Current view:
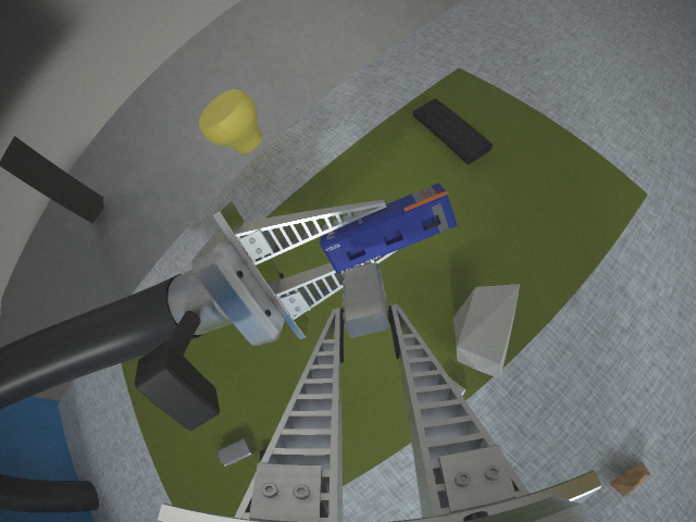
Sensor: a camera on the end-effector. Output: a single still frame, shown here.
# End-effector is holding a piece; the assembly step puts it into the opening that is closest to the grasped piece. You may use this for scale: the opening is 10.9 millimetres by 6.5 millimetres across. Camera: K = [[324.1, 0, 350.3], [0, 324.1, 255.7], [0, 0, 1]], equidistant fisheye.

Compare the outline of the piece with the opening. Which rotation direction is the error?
Clockwise
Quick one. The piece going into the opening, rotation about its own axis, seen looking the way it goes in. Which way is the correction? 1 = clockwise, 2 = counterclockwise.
2
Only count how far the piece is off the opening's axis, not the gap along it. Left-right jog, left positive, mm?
3 mm
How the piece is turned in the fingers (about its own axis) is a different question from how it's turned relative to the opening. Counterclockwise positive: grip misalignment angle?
+14°
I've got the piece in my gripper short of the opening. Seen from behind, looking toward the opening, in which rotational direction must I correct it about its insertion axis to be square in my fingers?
Clockwise
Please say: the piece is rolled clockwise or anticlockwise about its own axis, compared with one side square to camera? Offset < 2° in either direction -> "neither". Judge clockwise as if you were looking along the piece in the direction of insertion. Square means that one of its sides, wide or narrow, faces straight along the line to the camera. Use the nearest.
Anticlockwise
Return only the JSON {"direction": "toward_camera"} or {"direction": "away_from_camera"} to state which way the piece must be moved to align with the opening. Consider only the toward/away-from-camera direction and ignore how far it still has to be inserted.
{"direction": "away_from_camera"}
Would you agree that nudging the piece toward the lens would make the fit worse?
Yes
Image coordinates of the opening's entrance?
(356, 253)
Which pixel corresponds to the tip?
(361, 269)
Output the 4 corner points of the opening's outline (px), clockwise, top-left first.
(345, 252), (362, 245), (366, 254), (350, 261)
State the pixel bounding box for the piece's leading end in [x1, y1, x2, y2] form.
[351, 263, 371, 276]
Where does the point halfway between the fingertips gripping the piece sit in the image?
(365, 311)
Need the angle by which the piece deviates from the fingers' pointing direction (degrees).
0
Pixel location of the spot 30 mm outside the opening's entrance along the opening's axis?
(357, 281)
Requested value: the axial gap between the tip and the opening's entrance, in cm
2.4
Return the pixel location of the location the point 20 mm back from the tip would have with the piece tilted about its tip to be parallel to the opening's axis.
(363, 291)
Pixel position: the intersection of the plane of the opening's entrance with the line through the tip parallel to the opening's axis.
(359, 249)
